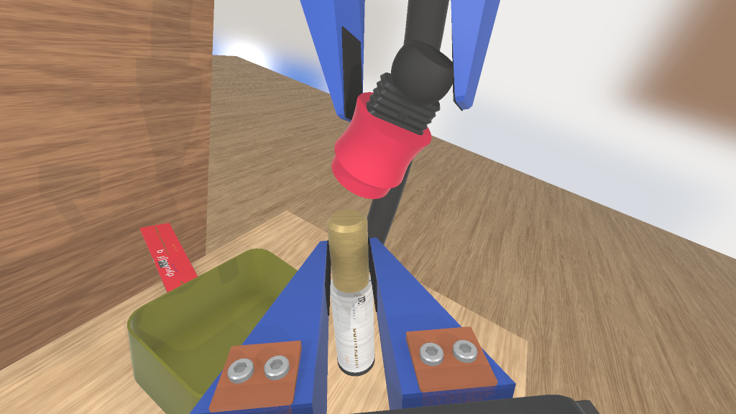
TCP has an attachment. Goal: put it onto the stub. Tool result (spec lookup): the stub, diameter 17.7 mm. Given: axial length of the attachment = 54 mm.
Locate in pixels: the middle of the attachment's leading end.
[360, 175]

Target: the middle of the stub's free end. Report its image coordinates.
[346, 217]

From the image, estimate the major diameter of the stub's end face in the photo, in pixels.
32 px

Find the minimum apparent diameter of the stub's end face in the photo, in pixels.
17 px

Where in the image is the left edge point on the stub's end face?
[331, 218]

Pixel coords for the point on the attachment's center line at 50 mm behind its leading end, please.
[426, 66]

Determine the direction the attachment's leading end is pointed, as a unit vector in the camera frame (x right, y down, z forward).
[-0.44, 0.64, 0.63]

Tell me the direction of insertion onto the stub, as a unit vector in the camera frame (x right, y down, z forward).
[0.02, 0.87, 0.50]

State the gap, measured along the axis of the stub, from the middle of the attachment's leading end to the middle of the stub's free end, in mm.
17.7 mm

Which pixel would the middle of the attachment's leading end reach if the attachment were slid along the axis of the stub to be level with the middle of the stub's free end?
[362, 211]

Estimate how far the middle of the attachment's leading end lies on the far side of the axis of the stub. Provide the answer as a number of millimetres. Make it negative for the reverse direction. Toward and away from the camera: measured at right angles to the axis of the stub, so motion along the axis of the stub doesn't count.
4.0

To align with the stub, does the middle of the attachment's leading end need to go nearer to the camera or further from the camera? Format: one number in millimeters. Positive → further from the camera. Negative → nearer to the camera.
-4.0

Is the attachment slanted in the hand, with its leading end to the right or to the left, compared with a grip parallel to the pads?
left

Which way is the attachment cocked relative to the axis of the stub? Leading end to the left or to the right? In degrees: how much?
left, 26°

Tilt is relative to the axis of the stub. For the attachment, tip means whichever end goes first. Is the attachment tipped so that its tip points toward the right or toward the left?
Its tip points toward the left.

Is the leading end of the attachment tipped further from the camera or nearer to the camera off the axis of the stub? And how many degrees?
further, 16°
